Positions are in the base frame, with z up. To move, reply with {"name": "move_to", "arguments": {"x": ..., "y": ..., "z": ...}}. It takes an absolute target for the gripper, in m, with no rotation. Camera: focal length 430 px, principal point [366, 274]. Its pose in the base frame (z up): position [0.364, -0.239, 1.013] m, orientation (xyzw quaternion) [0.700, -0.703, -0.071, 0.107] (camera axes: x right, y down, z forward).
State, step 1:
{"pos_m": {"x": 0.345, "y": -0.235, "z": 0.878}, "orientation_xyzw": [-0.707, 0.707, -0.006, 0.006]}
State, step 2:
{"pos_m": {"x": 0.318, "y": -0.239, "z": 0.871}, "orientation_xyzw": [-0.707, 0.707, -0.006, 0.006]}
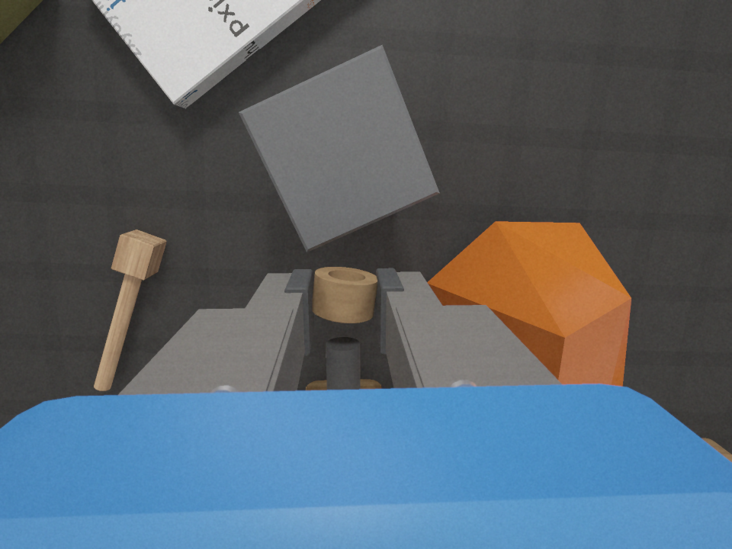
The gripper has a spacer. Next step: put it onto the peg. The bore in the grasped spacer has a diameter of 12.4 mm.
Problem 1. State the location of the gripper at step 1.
{"x": 0.345, "y": -0.235, "z": 0.878}
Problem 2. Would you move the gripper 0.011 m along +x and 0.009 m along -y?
{"name": "move_to", "arguments": {"x": 0.329, "y": -0.248, "z": 0.871}}
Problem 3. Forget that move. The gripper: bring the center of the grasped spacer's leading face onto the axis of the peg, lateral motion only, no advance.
{"name": "move_to", "arguments": {"x": 0.318, "y": -0.239, "z": 0.874}}
